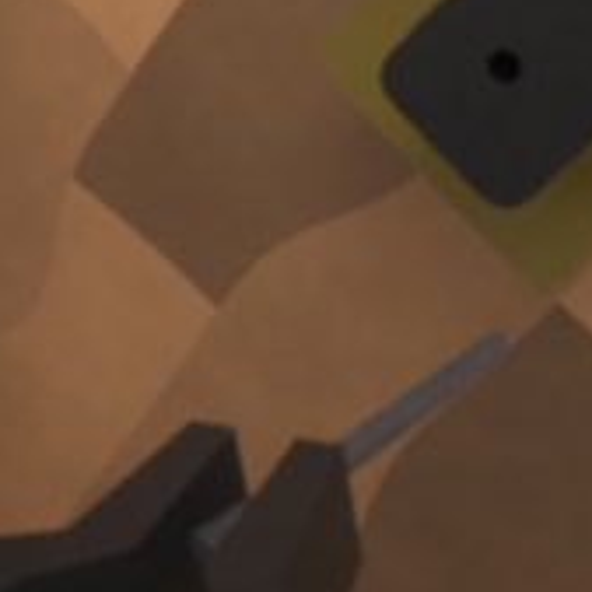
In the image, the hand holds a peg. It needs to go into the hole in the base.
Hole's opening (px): [503, 67]
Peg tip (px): [498, 344]
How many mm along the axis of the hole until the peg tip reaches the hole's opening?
Can't tell exactly when looking along the axis: about 7 to 23 mm. A look from the side would settle it.
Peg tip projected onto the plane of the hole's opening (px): [511, 322]
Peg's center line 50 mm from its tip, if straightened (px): [391, 519]
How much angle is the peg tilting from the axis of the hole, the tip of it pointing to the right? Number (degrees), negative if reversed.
14
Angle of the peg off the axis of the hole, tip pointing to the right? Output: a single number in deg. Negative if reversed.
14
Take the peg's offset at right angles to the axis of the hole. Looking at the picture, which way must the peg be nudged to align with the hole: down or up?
Up
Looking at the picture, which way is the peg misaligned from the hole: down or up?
Down
